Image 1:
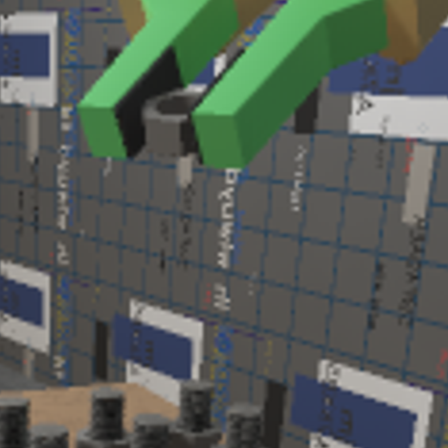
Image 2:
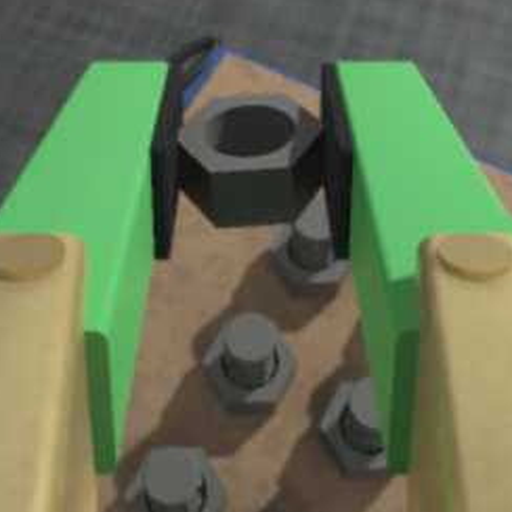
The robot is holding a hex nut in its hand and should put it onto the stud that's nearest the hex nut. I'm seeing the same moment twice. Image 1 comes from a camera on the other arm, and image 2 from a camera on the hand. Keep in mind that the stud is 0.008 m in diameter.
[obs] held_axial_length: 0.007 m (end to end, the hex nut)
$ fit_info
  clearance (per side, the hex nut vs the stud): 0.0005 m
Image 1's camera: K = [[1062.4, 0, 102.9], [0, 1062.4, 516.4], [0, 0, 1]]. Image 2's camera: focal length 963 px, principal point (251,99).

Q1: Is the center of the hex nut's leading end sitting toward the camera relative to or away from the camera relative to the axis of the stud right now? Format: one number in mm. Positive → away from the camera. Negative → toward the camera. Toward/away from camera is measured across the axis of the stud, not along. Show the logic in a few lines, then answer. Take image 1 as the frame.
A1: Image 1: leading end at (182,141), stud at (151,418)
Image 2: leading end at (253,186), stud at (250,336)
Let g be the gap along the axis, d the offset away from image 1's camera, and s the offset to the right in image 1
s ≈ 2.4 mm
In image 1 it looks 51.9 mm out along the axis: 0.96 g + 0.29 d = 51.9
In image 2 it looks 14.4 mm out along the axis: 0.37 g - 0.79 d - 0.49 s = 14.4
Solving: g = 52.6 mm, d = 4.9 mm
Final answer: +4.9
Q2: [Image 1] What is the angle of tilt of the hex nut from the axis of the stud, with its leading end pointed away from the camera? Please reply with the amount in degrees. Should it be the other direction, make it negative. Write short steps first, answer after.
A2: If it were straight, the hex nut would be seen about 87° from end-on
It's seen about 66° from end-on
Its rear end leans 87 - 66 = 21° toward the camera, so its leading end points away from the camera
Final answer: +21
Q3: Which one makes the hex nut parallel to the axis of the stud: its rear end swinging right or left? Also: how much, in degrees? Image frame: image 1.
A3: right, 8 deg
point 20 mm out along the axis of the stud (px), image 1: (157,319)
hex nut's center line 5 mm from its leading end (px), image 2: (250,145)
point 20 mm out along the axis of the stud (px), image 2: (249,278)
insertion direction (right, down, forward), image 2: [0.00, 0.58, 0.82]
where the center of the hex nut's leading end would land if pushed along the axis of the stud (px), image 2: (253,372)
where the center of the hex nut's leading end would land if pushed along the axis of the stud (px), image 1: (163,412)
